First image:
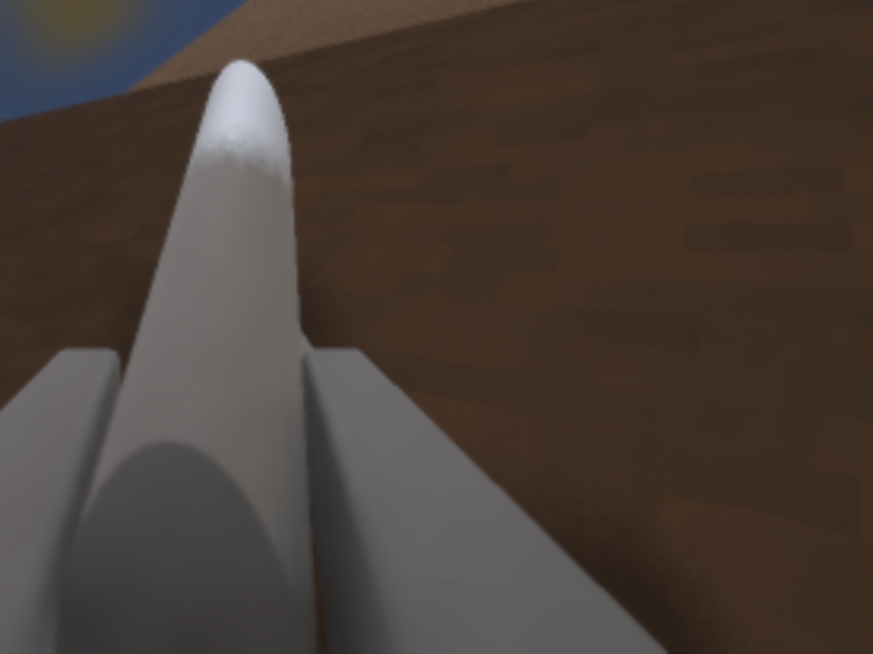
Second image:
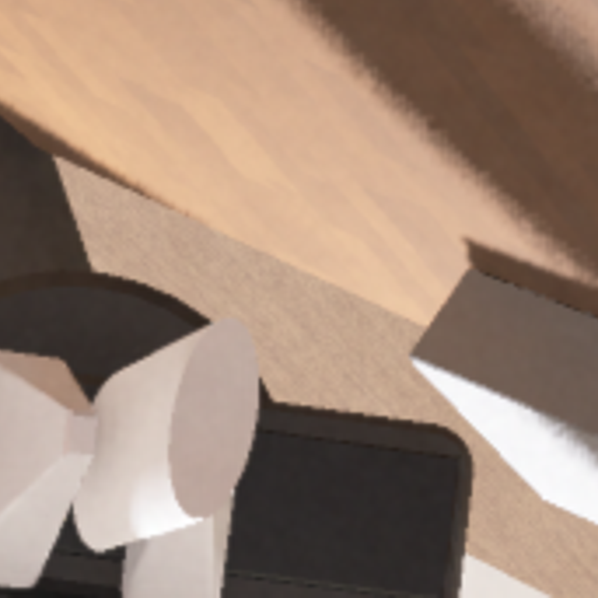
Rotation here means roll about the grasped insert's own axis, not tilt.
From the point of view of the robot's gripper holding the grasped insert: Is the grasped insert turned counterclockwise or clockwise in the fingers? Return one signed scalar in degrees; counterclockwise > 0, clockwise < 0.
3.1

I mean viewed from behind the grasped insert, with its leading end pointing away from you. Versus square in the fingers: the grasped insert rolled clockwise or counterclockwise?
Counterclockwise

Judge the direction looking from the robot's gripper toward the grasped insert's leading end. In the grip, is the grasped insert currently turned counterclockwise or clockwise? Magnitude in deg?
Counterclockwise, 3.1°

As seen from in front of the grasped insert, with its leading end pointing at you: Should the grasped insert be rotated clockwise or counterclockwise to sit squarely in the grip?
Counterclockwise

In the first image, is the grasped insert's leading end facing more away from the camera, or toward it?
Away
